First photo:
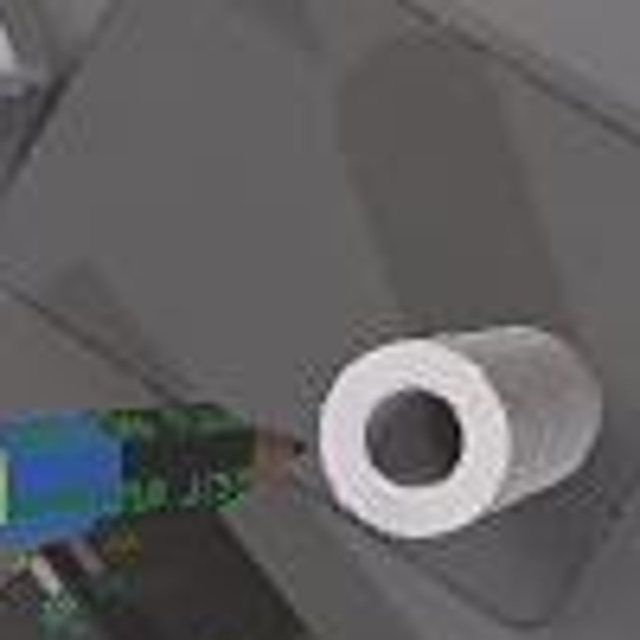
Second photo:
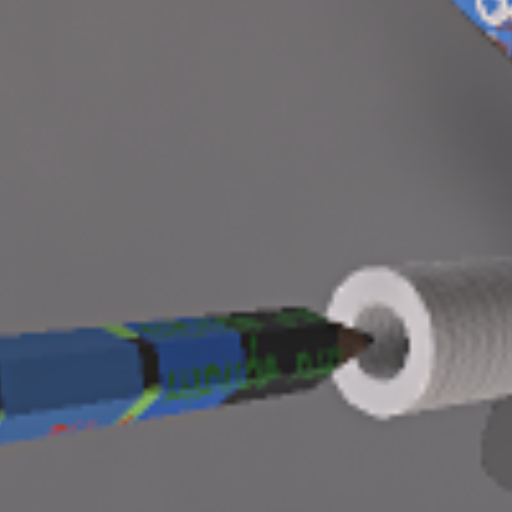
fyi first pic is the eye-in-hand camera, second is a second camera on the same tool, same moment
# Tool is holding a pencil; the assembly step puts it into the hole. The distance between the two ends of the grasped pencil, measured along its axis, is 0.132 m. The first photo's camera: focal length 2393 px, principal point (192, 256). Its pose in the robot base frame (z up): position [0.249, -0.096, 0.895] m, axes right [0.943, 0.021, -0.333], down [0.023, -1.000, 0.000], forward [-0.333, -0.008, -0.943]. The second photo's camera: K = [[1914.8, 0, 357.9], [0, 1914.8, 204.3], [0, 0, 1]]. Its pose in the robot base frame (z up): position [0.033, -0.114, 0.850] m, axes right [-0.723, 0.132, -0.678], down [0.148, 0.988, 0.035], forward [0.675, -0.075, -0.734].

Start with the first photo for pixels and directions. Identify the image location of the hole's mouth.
(412, 439)
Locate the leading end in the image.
(303, 447)
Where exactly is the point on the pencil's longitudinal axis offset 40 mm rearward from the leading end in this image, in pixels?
(38, 476)
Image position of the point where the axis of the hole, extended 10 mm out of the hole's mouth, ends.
(384, 447)
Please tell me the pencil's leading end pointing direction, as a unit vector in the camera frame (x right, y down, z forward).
[0.55, 0.01, 0.83]
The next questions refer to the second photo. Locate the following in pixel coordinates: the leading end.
(371, 339)
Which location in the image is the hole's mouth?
(375, 342)
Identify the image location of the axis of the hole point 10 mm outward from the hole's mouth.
(319, 349)
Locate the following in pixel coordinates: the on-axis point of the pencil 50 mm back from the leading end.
(119, 373)
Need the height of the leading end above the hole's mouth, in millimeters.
9.3 mm
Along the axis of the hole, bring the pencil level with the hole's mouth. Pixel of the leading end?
(422, 332)
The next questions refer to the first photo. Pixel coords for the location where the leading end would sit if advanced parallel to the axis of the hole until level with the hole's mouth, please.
(331, 439)
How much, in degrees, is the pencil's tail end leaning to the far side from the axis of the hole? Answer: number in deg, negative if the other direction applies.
13
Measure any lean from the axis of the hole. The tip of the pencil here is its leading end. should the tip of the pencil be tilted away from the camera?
yes
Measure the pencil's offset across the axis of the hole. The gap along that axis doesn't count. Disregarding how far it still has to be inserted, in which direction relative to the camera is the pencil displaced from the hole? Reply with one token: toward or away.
away
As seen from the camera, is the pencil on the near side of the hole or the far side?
far
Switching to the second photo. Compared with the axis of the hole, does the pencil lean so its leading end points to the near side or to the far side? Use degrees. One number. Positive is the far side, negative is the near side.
14
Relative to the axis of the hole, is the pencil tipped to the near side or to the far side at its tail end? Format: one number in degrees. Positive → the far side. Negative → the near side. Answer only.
-14
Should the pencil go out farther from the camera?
Yes
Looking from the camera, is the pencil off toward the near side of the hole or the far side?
Near side
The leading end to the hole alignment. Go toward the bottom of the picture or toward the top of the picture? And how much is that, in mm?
down, 0.4 mm
